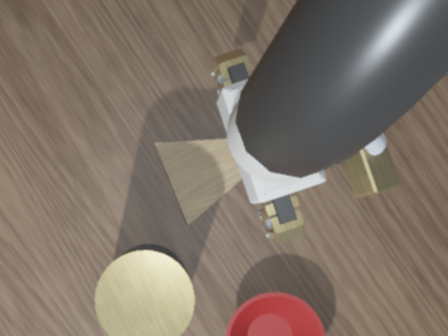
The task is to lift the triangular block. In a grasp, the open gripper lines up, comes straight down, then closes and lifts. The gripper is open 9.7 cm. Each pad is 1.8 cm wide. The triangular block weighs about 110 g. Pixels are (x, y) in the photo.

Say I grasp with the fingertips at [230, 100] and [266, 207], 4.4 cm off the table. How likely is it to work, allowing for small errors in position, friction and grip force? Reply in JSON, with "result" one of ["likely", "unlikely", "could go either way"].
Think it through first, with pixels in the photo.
Way in: clear.
Between the pads: nothing. They close 0.4 cm short of it.
Answer: {"result": "unlikely"}
